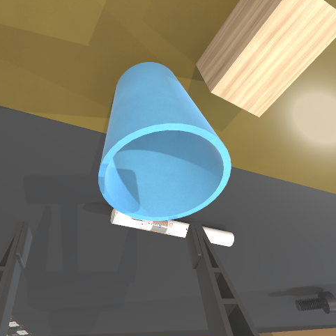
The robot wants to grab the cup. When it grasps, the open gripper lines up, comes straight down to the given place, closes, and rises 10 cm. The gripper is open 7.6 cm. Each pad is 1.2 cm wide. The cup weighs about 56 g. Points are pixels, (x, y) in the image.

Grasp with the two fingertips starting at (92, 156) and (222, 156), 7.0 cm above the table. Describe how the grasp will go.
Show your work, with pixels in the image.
Way in: clear.
The fingers overlap it by 2.5 cm from their tips.
Width at the pads: 6.4 cm
Once gripped, the pads press on it about 5° from head-on.
Weight: about 56 g
Center of mass: (153, 127), 0.5 cm horizontally from the middle of where it's gripped
The pads can hold that.
Answer: It's held firmly, and lifts cleanly.
